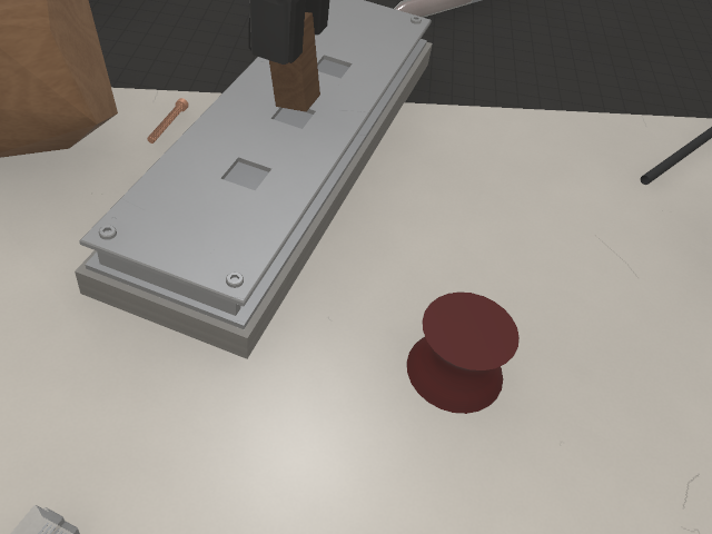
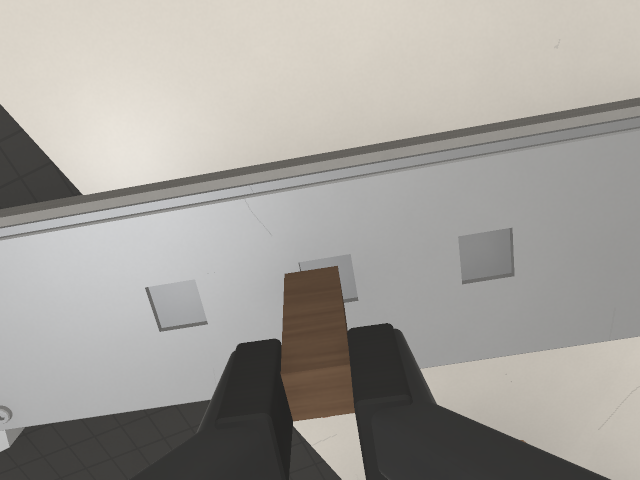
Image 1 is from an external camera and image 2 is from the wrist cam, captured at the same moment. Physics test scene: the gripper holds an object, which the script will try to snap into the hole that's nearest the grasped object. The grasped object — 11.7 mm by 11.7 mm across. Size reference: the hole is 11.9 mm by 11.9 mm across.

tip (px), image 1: [298, 100]
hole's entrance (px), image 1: [293, 114]
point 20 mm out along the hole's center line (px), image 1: [296, 64]
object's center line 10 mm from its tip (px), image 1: [295, 74]
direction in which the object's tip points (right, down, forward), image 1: [0.05, 0.71, 0.70]
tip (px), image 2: [315, 291]
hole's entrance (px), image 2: [328, 281]
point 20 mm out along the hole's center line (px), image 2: [330, 326]
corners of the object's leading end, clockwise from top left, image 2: [284, 273], [337, 265], [344, 308], [294, 315]
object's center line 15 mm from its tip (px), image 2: [317, 336]
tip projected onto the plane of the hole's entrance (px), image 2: [315, 283]
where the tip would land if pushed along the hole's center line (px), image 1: [297, 110]
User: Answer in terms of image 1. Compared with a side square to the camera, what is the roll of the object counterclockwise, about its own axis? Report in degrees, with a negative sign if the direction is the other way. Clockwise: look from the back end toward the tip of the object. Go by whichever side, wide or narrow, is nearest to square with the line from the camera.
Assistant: -29
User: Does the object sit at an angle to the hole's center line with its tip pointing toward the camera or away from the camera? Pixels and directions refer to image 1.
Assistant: toward
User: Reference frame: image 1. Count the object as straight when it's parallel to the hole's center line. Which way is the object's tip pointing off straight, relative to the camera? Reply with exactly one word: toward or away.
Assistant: toward
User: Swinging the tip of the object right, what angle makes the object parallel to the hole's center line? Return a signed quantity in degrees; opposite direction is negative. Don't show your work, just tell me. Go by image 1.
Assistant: -9
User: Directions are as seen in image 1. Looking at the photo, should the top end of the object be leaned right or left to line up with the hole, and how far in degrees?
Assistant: Right, 9°
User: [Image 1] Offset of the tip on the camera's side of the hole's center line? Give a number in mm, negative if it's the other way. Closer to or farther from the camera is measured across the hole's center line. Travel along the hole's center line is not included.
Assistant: -2.8
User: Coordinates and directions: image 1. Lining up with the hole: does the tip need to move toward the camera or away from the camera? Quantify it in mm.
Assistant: 2.8 mm toward
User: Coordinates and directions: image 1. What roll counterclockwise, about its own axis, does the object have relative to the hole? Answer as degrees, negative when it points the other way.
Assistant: -1
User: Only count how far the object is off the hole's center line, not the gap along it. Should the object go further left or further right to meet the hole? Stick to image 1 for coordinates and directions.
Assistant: left
